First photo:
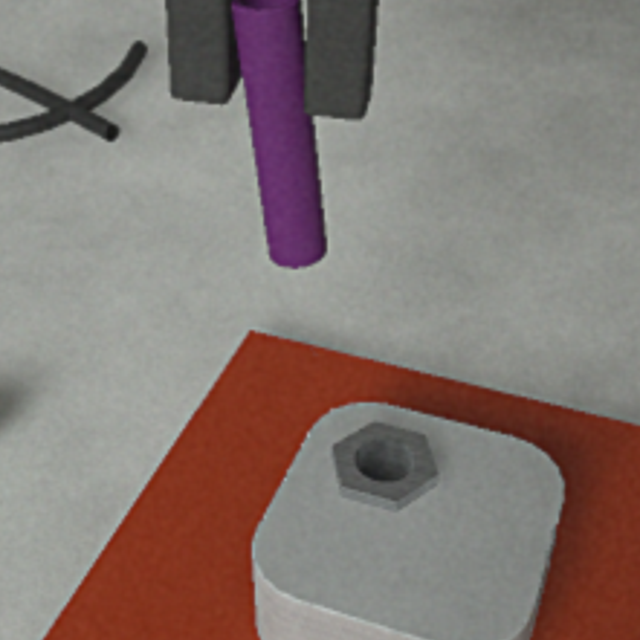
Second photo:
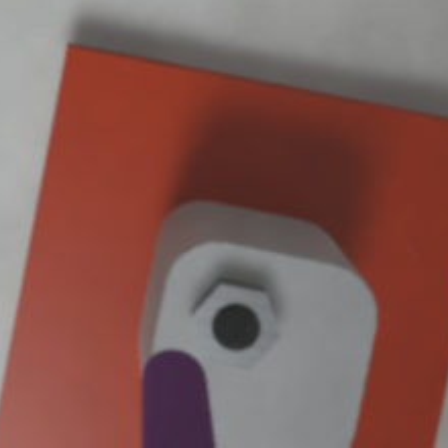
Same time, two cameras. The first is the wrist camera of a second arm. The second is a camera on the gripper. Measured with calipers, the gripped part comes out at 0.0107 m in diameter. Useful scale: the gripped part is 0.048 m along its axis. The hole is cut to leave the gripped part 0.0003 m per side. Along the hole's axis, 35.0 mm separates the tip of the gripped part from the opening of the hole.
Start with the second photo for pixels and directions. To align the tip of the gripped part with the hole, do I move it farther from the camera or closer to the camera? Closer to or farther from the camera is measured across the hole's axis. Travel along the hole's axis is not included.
farther
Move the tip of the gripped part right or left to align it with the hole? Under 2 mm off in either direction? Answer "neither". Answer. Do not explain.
right
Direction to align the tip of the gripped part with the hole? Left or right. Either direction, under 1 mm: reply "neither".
right
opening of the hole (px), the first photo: (384, 459)
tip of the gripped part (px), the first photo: (298, 250)
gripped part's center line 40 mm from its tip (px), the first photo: (272, 43)
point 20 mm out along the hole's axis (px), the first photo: (388, 380)
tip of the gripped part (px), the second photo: (174, 380)
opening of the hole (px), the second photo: (236, 327)
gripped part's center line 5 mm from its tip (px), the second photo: (175, 406)
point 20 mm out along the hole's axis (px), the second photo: (261, 398)
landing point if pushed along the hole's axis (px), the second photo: (154, 260)
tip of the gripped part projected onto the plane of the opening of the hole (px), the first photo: (300, 394)
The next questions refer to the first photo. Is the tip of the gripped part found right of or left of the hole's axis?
left
